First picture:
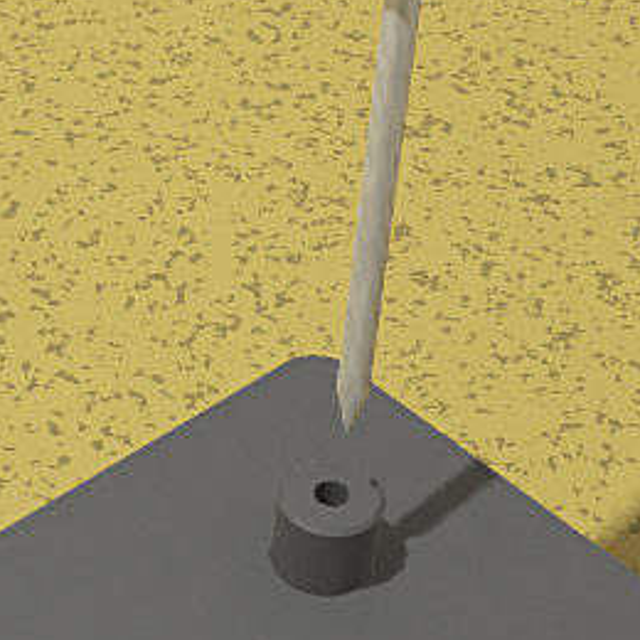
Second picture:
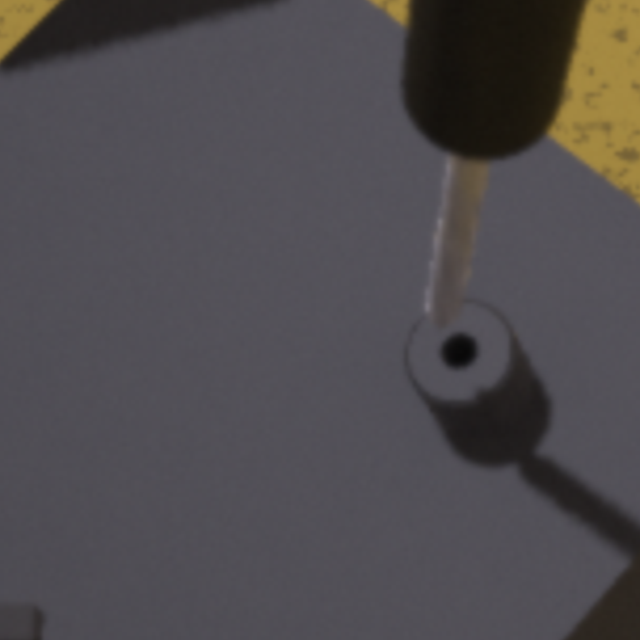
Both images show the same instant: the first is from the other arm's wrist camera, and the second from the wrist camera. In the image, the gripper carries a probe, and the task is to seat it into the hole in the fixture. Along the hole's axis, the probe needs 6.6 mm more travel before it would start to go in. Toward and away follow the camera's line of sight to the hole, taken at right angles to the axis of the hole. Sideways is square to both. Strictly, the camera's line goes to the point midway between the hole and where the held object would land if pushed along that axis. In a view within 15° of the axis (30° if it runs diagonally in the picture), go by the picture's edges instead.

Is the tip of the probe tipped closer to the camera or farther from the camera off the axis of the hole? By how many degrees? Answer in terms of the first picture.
Closer, 15°
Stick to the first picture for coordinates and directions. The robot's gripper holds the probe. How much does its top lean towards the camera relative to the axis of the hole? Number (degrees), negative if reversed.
-15
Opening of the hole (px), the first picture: [331, 493]
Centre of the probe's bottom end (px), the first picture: [347, 432]
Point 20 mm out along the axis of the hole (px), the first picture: [359, 294]
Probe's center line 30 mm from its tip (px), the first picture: [397, 42]
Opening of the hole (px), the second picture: [459, 351]
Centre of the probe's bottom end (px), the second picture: [440, 327]
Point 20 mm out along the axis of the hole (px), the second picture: [396, 246]
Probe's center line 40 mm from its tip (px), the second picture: [486, 63]
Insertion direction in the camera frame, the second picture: [0.16, 0.36, 0.92]
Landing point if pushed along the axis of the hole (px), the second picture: [459, 358]
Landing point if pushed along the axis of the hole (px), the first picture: [338, 494]
